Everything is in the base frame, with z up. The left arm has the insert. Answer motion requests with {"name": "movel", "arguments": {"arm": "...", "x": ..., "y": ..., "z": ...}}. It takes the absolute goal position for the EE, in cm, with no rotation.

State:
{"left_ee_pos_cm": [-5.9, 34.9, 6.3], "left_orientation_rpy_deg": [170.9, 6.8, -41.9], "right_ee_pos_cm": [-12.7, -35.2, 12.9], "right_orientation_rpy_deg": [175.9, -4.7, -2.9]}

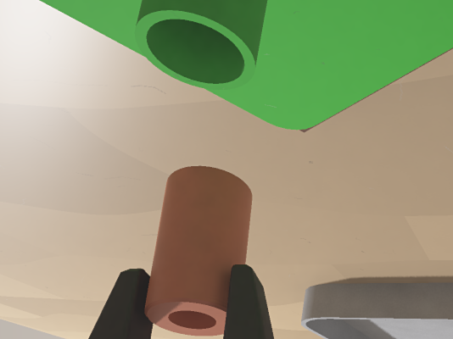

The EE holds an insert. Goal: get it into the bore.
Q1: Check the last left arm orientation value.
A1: [170.9, 6.8, -41.9]
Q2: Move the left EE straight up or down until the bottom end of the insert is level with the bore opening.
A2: {"name": "movel", "arguments": {"arm": "left", "x": -5.9, "y": 34.9, "z": 4.9}}
